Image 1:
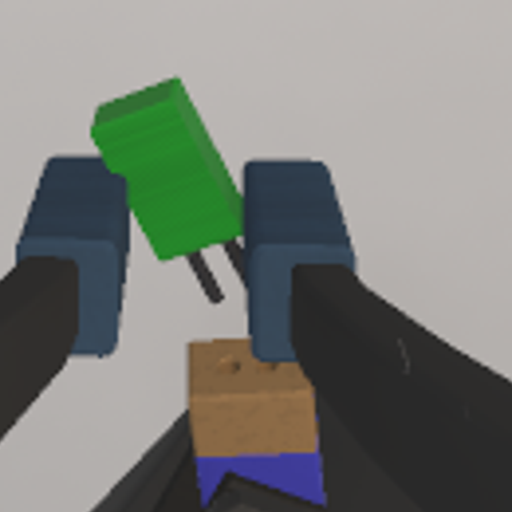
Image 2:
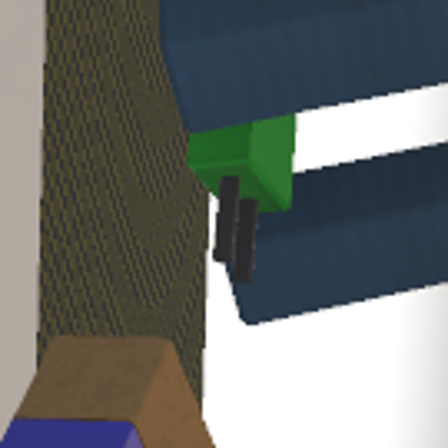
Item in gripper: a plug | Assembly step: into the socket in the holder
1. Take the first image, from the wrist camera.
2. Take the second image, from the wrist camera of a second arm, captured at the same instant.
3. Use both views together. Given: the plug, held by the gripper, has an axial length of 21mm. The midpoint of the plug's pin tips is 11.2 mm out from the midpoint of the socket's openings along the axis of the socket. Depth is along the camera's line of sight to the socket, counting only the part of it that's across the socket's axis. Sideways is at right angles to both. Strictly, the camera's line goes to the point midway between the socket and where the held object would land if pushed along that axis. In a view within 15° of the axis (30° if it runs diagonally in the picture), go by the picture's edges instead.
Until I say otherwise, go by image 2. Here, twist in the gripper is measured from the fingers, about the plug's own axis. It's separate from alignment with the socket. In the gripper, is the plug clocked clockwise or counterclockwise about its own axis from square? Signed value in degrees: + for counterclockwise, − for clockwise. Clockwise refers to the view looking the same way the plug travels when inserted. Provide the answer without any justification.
-5

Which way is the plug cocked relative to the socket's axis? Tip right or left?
Right

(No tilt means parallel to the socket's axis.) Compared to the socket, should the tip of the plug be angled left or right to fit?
Left.

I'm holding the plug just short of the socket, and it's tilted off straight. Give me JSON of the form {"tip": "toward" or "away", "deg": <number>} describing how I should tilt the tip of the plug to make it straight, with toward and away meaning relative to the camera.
{"tip": "toward", "deg": 13}

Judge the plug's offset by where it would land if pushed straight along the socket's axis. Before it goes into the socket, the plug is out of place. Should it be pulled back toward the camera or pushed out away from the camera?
Pushed out

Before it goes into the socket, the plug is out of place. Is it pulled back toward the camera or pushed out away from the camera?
Pulled back

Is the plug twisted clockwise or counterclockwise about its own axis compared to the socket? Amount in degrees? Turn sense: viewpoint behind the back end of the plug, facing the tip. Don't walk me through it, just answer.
Clockwise, 3°
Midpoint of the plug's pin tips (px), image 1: (235, 293)
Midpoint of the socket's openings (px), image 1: (247, 364)
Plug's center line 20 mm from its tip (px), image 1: (136, 109)
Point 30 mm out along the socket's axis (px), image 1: (214, 99)
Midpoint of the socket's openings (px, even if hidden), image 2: (138, 390)
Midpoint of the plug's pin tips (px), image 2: (232, 269)
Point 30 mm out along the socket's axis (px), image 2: (270, 96)
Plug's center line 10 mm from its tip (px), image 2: (243, 146)
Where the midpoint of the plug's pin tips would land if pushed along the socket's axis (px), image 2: (180, 390)
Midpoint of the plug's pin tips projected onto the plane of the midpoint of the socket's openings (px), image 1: (247, 388)

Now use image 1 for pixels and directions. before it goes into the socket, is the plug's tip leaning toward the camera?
yes

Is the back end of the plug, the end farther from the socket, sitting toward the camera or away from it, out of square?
Away from it
